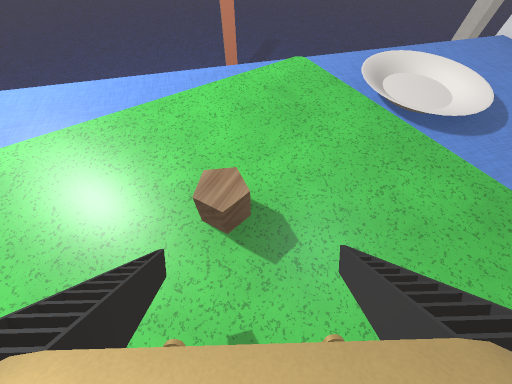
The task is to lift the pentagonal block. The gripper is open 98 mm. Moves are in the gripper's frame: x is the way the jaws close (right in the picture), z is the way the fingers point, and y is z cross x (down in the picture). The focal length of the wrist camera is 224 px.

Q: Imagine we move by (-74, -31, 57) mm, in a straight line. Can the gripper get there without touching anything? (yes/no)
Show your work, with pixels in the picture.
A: Path of the gripper's tip: (252, 260) to (157, 191)
Height above the table: 42 mm to 23 mm
After 70 mm, a finger hits the pentagonal block at (247, 194).
Answer: no

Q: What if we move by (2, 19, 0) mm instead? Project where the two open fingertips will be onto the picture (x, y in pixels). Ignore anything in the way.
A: (171, 293) and (341, 289)

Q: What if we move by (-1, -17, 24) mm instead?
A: (175, 220) and (325, 217)

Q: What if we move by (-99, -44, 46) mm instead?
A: (45, 177) and (182, 175)

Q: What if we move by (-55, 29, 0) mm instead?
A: (73, 312) and (242, 307)

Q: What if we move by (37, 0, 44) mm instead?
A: (236, 233) and (364, 230)

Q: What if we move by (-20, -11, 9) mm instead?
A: (135, 239) and (301, 235)
